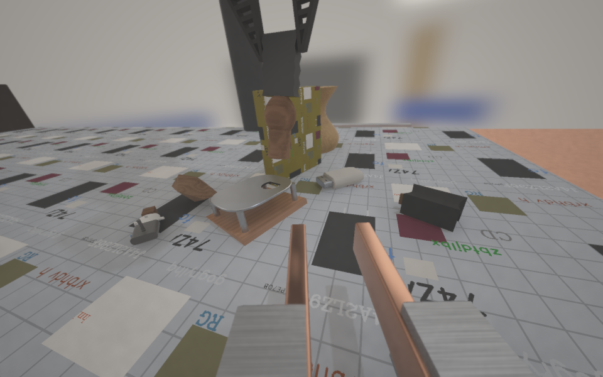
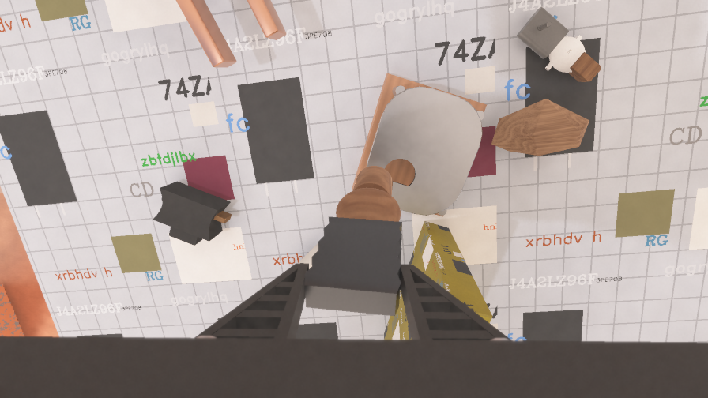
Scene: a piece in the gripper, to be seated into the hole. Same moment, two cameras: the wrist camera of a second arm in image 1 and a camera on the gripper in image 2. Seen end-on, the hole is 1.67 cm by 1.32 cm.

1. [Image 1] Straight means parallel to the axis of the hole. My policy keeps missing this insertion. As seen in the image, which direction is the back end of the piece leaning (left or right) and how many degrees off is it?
Right, 11 degrees
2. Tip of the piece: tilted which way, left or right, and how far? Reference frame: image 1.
11° to the left
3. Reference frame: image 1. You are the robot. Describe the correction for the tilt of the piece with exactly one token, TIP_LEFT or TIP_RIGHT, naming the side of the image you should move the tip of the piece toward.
TIP_RIGHT
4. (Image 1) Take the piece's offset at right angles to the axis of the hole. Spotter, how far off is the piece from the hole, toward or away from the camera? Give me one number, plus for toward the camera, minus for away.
+9.9 mm
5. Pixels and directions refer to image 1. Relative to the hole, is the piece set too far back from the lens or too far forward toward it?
Too far forward toward the lens, 9.9 mm.
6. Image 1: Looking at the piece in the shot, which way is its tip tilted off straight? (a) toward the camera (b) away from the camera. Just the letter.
a
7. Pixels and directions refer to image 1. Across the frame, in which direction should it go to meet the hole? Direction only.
left
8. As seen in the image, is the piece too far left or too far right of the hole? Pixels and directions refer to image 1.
Too far right
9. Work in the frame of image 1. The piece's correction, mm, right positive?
-10.6 mm
